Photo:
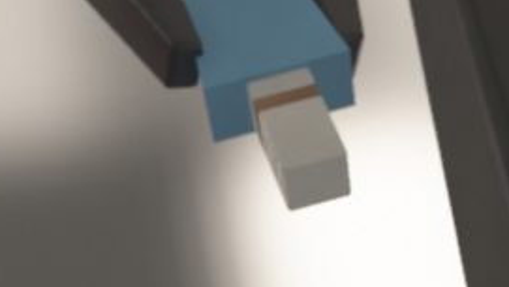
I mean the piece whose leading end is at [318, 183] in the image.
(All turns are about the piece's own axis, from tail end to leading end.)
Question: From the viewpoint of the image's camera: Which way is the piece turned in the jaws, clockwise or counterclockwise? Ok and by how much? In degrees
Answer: Counterclockwise, 17 deg

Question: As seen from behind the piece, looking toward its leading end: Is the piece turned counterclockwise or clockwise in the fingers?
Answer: Clockwise
